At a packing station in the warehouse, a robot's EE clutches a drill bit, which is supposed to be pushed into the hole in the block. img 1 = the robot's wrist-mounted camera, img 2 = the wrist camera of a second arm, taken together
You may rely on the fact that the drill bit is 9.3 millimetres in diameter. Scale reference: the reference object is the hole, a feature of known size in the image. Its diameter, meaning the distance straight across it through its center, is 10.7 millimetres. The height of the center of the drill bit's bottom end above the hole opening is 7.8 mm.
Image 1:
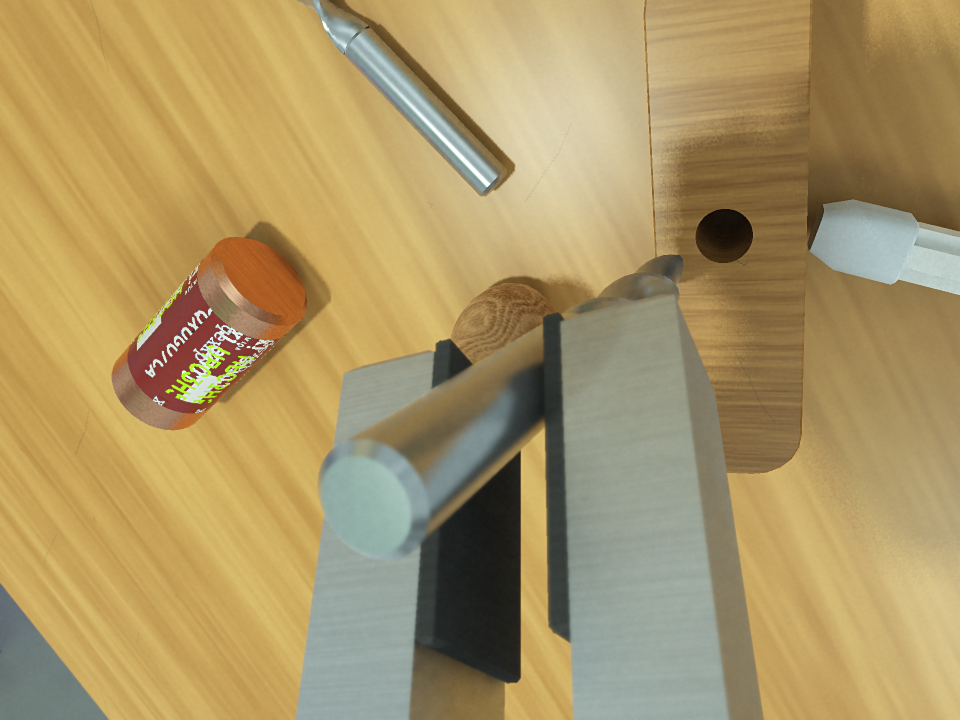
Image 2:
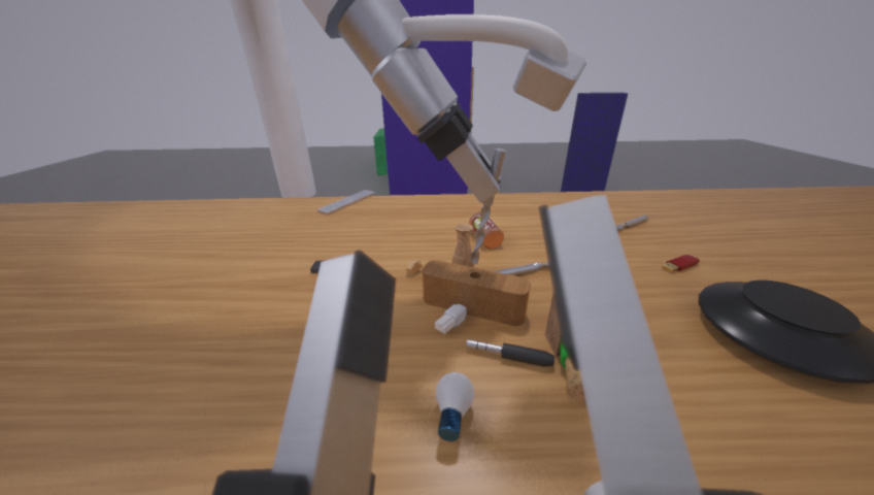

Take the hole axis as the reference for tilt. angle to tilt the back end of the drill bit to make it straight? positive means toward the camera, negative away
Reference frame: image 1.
-6.6°
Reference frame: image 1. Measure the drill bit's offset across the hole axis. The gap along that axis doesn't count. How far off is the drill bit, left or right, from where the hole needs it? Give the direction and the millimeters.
7.9 mm left
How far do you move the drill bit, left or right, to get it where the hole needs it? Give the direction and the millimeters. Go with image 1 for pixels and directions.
7.9 mm right
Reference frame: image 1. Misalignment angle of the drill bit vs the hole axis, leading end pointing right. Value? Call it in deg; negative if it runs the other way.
7.1
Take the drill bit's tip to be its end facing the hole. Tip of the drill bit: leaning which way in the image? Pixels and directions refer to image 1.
Right
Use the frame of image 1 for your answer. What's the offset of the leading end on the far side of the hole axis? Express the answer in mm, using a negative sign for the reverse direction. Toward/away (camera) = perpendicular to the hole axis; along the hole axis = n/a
8.1
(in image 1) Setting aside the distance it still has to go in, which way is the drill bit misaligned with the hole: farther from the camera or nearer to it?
Farther
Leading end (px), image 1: [668, 277]
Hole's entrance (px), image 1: [723, 236]
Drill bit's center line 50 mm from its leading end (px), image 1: [595, 331]
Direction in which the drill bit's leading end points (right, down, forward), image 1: [0.40, -0.25, 0.88]
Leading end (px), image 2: [473, 262]
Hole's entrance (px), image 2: [475, 275]
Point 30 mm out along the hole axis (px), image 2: [476, 247]
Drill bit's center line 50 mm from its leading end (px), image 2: [484, 214]
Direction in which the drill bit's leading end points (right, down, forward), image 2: [-0.16, 0.88, 0.45]
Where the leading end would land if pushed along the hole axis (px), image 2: [472, 269]
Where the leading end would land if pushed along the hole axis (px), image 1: [672, 265]
